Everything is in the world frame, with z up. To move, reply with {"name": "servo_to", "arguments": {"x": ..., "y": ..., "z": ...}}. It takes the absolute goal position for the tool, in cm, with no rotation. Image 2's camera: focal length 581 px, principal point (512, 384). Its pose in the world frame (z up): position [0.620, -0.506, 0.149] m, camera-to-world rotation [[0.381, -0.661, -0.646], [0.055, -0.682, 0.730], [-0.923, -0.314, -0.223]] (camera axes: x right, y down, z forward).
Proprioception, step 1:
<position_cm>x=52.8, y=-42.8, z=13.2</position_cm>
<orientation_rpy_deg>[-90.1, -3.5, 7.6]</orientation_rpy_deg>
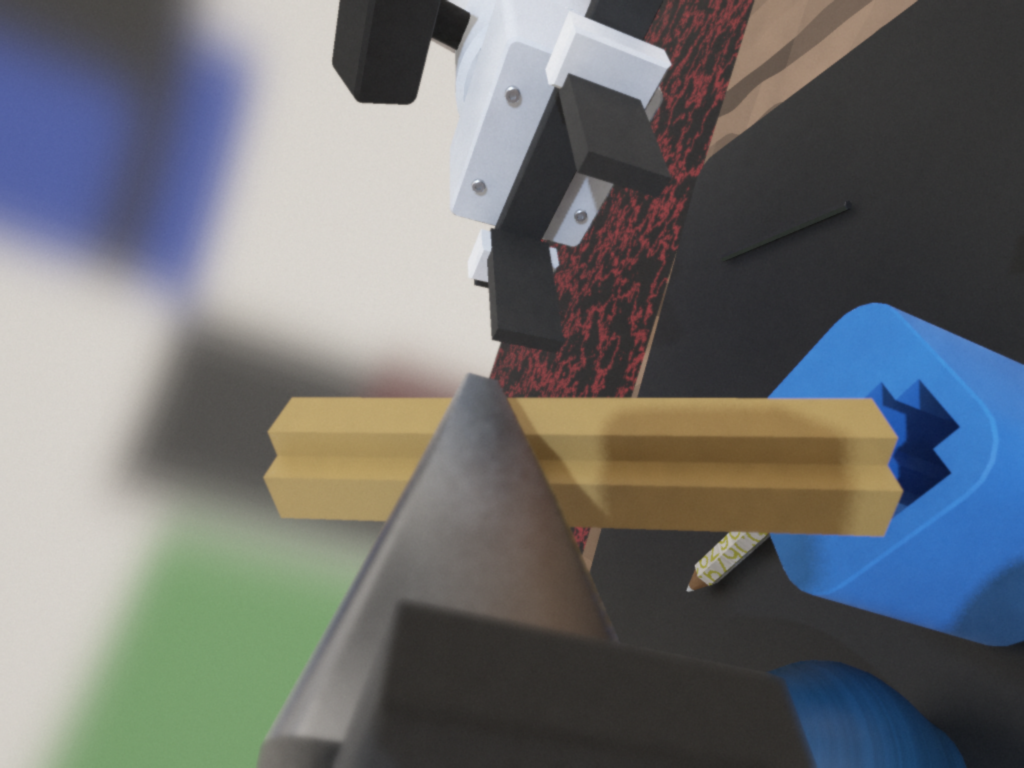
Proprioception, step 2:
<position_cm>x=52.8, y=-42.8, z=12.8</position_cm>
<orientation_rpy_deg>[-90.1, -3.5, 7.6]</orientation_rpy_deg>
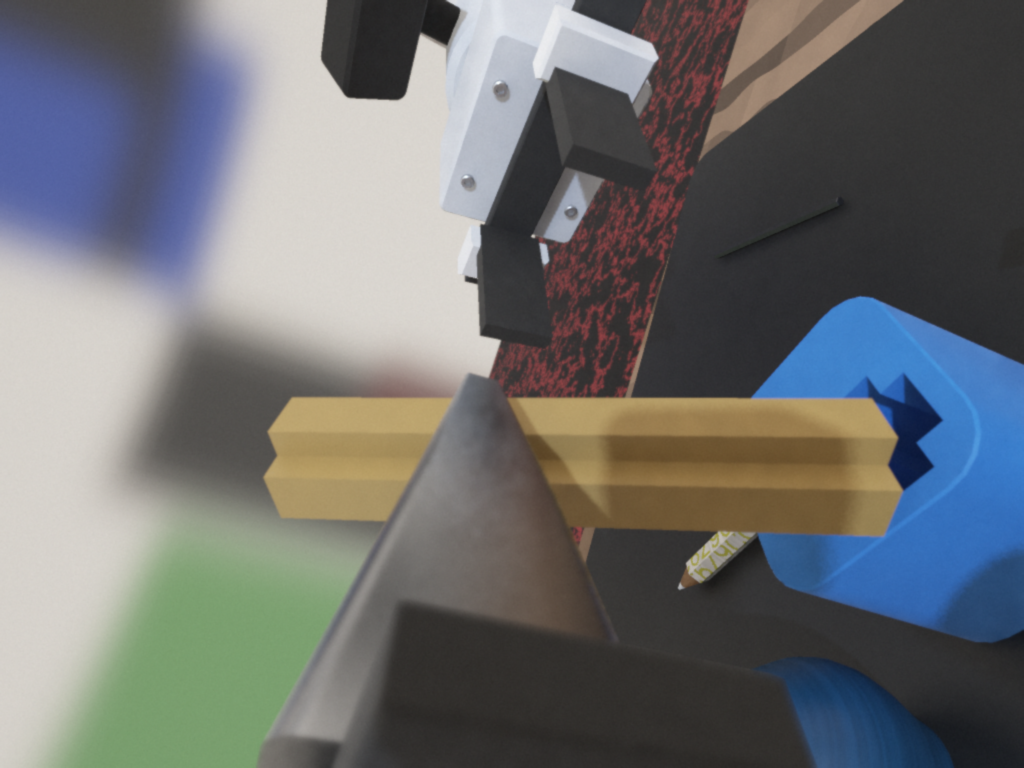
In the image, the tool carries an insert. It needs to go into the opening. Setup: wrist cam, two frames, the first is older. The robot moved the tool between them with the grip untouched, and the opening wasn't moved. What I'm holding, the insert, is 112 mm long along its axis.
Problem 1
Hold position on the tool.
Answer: {"name": "servo_to", "arguments": {"x": 52.8, "y": -42.8, "z": 12.8}}
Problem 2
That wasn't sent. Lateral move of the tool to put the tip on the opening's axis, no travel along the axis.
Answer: {"name": "servo_to", "arguments": {"x": 52.6, "y": -41.7, "z": 12.8}}
